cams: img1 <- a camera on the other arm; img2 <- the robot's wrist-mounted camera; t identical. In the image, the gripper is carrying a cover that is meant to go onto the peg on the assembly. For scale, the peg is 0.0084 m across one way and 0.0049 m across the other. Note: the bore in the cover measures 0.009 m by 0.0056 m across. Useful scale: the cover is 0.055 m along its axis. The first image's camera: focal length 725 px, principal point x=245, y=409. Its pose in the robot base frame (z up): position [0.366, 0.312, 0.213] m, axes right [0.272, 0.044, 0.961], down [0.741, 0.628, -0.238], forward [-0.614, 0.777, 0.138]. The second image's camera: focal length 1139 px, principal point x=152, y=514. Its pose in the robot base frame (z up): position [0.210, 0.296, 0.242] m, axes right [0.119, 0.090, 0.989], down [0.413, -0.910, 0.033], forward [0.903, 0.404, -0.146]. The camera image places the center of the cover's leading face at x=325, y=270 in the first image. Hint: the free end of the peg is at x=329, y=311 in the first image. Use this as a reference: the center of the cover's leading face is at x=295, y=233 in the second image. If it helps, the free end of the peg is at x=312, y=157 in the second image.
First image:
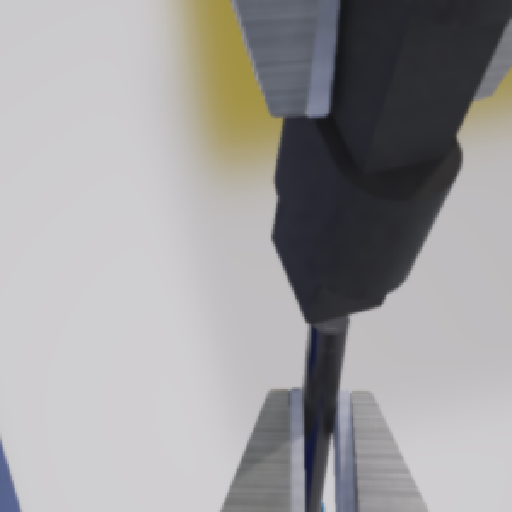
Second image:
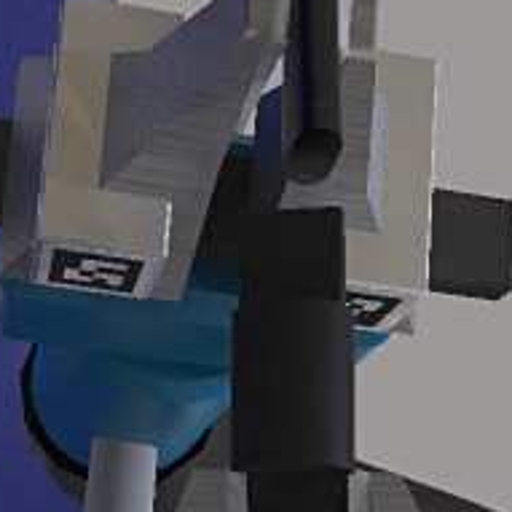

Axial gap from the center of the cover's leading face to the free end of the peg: 8.3 mm
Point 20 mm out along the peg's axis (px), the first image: x=346, y=175
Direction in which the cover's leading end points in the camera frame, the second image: [0.02, -0.99, 0.13]
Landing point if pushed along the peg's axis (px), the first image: x=320, y=321

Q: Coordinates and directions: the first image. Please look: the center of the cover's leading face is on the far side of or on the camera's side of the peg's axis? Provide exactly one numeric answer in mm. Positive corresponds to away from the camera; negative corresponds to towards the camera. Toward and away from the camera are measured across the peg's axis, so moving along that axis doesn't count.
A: -2.1

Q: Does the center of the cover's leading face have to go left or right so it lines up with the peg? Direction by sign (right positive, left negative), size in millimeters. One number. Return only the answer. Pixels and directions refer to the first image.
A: 1.1

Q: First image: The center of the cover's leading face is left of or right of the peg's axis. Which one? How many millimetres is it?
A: Left, 1.1 mm

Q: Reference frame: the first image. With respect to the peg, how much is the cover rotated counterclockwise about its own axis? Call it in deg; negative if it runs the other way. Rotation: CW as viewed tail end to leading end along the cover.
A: 20

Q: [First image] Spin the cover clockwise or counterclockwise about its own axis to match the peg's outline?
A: Clockwise
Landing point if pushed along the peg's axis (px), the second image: x=294, y=168

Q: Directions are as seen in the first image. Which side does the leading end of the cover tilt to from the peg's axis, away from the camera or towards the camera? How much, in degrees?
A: Away, 16°

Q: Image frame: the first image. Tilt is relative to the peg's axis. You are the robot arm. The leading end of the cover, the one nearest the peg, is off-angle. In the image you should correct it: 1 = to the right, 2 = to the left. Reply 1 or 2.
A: 1

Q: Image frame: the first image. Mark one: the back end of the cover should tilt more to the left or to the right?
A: left
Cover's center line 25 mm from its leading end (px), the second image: x=294, y=479
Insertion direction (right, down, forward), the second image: [0.04, -0.91, 0.41]
